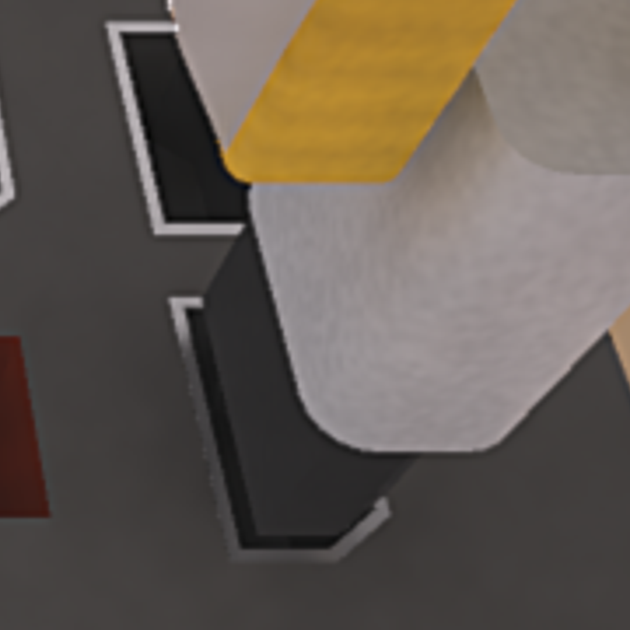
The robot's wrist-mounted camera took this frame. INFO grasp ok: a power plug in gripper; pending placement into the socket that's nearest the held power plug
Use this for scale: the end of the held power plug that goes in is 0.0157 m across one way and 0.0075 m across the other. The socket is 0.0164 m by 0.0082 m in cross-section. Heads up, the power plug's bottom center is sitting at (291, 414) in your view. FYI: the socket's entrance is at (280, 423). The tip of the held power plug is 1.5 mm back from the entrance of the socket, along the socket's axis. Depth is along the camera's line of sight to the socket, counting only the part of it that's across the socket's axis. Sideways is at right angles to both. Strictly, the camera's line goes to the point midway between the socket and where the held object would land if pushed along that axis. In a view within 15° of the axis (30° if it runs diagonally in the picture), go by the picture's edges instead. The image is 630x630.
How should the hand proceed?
It's lined up and straight, so push it straight in.

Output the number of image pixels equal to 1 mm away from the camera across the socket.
13.9

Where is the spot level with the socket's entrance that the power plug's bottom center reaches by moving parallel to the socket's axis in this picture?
(282, 428)
